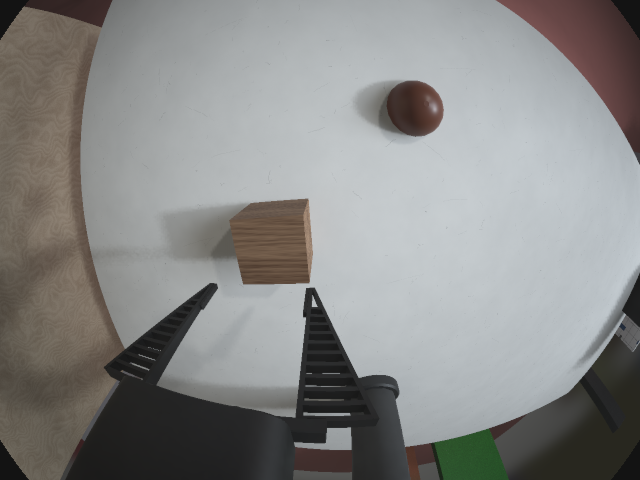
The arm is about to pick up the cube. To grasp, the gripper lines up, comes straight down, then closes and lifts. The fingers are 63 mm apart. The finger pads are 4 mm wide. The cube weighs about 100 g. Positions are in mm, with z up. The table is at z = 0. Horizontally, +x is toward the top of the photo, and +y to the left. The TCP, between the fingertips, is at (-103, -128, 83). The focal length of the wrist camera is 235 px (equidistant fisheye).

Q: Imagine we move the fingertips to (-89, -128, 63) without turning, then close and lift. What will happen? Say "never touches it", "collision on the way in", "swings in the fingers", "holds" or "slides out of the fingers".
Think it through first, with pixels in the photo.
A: Open fingertips: (224, 255) and (307, 257)
Their height above the table: 63 mm
Way in: clear.
Between the pads: nothing. They close 8 mm short of it.
Answer: never touches it

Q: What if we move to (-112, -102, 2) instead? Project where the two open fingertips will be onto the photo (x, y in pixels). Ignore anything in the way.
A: (227, 249) and (286, 250)

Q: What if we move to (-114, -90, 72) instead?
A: (185, 286) and (256, 291)
